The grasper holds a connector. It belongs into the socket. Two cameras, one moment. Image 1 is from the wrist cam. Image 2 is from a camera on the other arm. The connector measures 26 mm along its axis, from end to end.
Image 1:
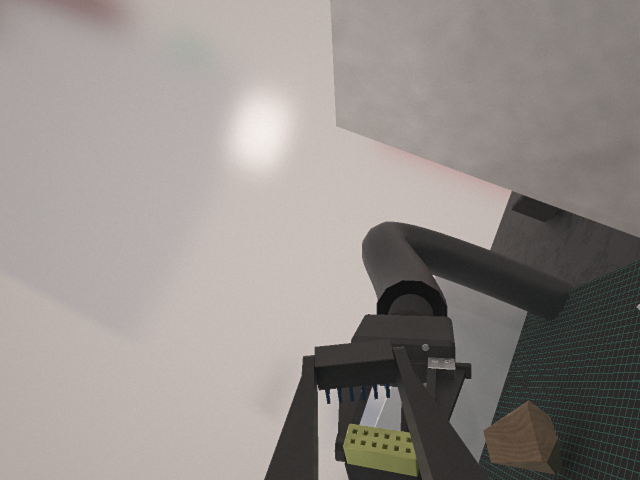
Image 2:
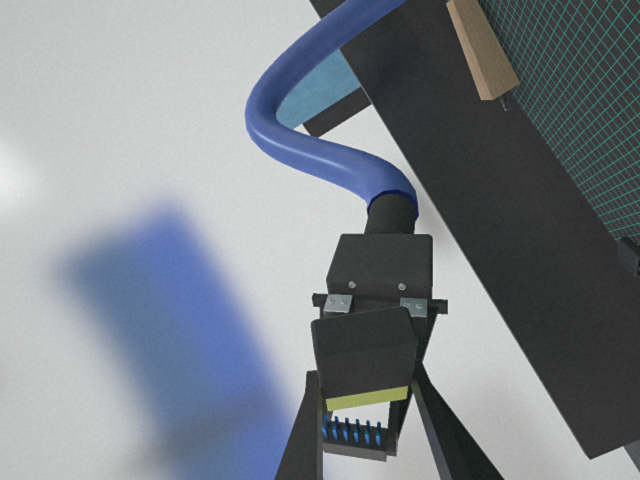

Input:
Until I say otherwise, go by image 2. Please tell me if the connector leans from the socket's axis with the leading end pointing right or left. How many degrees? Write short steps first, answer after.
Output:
Leading end at [351, 425]
20 mm back along its center line: [355, 441]
If it were straight, that would be at [352, 442]
The difference has a component of 2.7 px right
At about 2.0 px/mm, that's 2.7 / 2.0 = 1.4 mm
Its tail end leans asin(1.4 / 20) = 4° that way, so its leading end points left
Final answer: Left, 4°
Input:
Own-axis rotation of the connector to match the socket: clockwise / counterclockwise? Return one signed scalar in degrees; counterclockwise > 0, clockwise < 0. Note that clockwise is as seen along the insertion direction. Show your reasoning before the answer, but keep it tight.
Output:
Across its leading end, its midline runs from [323, 421] to [379, 429]
Matched to the socket, that would run from [322, 430] to [379, 419]
So it's rolled about 18° counterclockwise
Final answer: -18
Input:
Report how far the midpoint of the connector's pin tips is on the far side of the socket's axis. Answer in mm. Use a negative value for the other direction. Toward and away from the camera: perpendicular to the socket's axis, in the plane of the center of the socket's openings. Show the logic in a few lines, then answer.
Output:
Leading end at [351, 425], socket at [364, 390]
Gap along the axis ≈ 28.5 mm
Pushed straight in, it lands at [348, 396]
Its miss has a component of 5.3 px closer to the camera
Scale that way ≈ 2.26 px/mm
Offset = 5.3 / 2.26 = 2.3 mm
Final answer: -2.3
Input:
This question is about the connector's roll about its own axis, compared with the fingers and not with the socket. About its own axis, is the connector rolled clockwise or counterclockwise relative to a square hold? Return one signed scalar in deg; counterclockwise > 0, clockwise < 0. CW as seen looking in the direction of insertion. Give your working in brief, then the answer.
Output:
Across its leading end, its midline runs from [323, 421] to [379, 429]
Square in the fingers, that would run from [323, 421] to [379, 429]
So it's rolled about 0°
Final answer: 0
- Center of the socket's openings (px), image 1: [380, 440]
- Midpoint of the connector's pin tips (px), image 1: [357, 394]
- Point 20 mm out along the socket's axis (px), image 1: [375, 412]
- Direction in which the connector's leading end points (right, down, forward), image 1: [0.12, 0.85, 0.51]
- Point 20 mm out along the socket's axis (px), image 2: [365, 411]
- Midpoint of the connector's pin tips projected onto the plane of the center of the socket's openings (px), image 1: [366, 435]
